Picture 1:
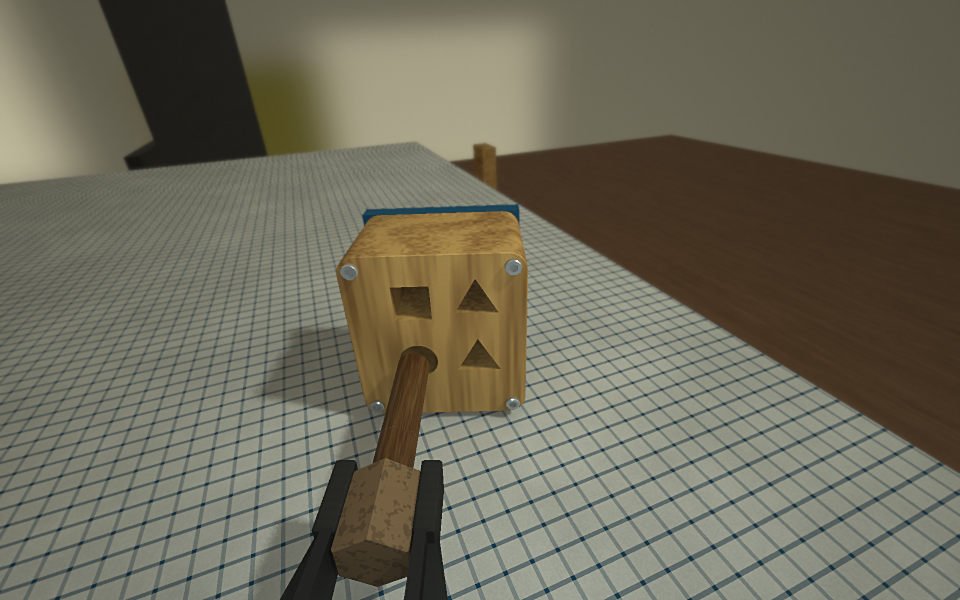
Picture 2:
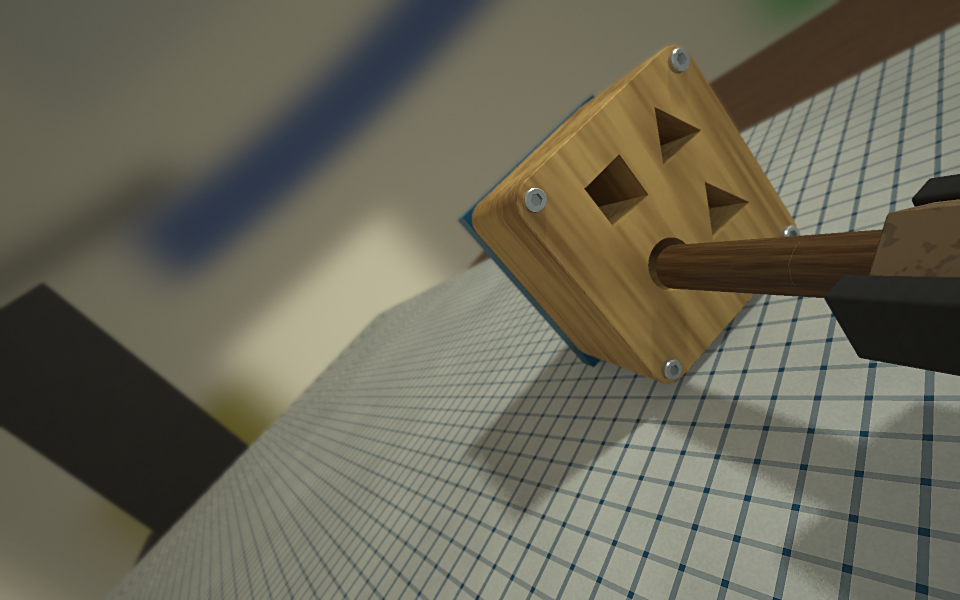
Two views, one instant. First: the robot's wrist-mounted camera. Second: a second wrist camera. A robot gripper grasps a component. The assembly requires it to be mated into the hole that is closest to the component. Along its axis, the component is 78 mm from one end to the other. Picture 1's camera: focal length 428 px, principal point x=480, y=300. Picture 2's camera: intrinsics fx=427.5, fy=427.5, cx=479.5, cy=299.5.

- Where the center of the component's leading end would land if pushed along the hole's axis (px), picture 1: x=414, y=360
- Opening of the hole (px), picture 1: x=418, y=361
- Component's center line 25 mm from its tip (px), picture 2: x=751, y=266
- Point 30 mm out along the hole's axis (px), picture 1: x=408, y=414
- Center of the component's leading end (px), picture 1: x=413, y=365
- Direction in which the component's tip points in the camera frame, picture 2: [-0.28, -0.07, 0.96]
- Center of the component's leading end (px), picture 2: x=674, y=266

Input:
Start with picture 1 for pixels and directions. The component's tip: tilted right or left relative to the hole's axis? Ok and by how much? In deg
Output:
0 deg

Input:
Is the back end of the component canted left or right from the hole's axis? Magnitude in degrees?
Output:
0 deg
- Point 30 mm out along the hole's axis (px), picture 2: x=763, y=263
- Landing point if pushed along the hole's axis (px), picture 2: x=666, y=266

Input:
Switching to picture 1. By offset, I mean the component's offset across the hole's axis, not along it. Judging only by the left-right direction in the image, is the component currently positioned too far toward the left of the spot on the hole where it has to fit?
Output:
Yes
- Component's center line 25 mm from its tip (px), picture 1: x=404, y=409

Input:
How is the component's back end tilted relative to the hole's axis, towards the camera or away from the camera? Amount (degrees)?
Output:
0 deg
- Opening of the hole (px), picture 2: x=670, y=264
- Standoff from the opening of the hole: 3.2 mm

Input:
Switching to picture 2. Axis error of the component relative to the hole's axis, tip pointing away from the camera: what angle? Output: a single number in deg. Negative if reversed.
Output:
0

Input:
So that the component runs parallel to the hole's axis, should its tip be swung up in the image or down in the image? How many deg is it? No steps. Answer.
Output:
0 deg
